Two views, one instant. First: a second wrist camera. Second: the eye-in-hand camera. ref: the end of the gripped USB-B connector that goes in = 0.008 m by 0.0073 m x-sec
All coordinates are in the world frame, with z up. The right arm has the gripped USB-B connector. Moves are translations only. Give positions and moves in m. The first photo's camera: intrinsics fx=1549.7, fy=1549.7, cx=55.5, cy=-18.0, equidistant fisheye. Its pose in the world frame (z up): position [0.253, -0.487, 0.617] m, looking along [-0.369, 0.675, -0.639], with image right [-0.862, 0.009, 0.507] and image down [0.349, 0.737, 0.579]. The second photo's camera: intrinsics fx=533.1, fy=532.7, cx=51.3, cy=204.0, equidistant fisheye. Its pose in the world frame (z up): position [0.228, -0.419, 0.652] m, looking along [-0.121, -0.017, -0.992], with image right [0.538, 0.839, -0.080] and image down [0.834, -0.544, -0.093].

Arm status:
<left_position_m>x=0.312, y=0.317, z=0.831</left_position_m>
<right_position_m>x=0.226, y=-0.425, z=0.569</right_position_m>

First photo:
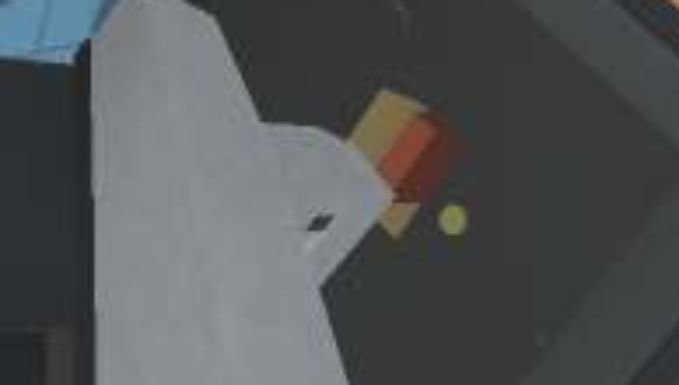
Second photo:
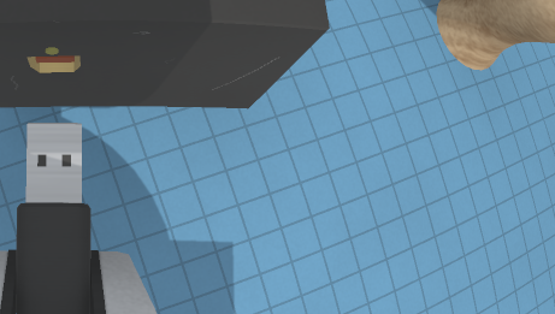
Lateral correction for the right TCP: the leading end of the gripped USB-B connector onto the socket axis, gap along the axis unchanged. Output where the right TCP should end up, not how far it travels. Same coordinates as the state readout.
x=0.226, y=-0.425, z=0.565
